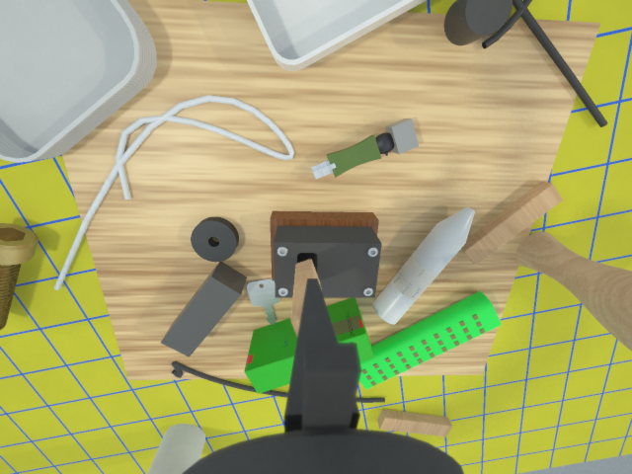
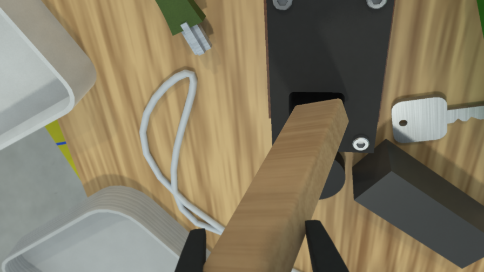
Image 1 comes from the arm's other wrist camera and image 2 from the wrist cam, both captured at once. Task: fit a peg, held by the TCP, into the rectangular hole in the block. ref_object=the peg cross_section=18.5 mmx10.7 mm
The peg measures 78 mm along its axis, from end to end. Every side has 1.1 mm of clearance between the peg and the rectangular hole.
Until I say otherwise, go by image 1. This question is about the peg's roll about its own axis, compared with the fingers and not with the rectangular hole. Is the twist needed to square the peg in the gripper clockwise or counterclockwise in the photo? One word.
clockwise

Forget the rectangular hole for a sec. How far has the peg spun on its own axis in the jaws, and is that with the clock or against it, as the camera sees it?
20.5 degrees against the clock

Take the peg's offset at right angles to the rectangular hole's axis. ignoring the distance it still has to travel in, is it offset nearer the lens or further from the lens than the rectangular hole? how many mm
further from the lens, 2.0 mm

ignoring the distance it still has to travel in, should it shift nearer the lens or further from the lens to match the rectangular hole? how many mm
nearer the lens, 2.0 mm

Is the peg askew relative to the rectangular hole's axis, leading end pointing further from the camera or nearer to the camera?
Further

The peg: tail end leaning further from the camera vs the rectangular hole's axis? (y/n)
No

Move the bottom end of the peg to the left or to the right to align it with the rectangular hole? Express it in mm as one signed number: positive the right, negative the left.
-0.4

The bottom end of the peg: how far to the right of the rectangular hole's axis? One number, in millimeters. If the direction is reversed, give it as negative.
0.4

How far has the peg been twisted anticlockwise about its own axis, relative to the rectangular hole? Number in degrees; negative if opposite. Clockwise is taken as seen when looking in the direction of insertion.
20.3
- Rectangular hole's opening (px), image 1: (307, 267)
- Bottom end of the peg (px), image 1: (308, 274)
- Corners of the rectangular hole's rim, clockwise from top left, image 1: (297, 252), (317, 253), (316, 281), (297, 281)
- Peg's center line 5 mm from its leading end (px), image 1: (308, 277)
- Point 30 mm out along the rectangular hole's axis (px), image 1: (308, 293)
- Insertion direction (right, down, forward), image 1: [-0.05, -0.38, 0.92]
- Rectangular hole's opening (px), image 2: (316, 106)
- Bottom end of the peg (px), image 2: (321, 114)
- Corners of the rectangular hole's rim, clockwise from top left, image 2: (288, 91), (345, 92), (342, 121), (288, 120)
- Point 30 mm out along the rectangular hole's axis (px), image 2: (313, 156)
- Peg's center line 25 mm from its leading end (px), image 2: (301, 155)
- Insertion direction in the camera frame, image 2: [0.16, -0.59, 0.79]
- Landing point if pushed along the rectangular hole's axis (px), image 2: (321, 105)
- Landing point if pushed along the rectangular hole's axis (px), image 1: (308, 270)
